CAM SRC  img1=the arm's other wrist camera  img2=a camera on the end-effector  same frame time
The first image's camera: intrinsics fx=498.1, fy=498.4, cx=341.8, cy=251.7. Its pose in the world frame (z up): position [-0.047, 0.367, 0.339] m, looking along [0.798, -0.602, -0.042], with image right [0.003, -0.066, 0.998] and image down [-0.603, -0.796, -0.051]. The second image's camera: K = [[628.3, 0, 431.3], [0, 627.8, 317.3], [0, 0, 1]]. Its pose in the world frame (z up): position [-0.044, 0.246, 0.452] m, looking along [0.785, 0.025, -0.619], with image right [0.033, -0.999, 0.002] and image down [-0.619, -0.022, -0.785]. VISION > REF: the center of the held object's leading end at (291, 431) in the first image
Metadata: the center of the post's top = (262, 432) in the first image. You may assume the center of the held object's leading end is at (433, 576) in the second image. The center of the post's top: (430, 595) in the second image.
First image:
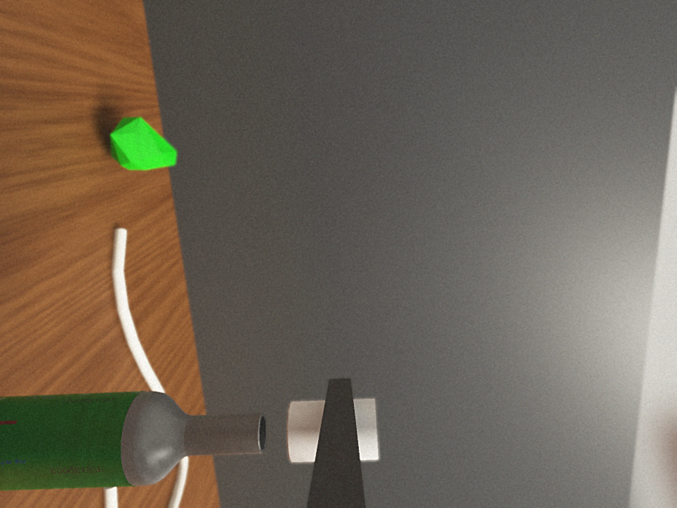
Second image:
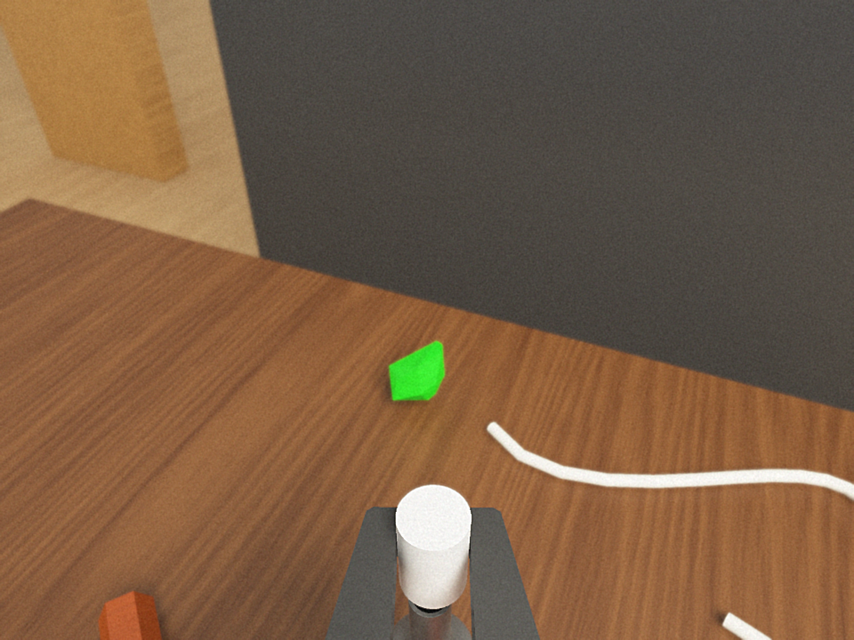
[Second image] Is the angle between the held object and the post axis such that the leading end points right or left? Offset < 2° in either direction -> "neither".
neither
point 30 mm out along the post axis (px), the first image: (373, 428)
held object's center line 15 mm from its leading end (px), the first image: (346, 429)
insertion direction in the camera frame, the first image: [-1.00, 0.05, 0.04]
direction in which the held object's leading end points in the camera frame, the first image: [-1.00, 0.05, 0.04]
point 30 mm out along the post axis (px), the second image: (430, 521)
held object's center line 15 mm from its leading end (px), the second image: (433, 539)
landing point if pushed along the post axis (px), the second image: (432, 593)
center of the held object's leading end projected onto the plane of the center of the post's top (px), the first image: (263, 432)
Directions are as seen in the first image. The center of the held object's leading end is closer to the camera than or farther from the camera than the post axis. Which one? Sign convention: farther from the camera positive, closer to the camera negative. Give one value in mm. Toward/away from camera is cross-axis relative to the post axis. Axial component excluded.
0.8
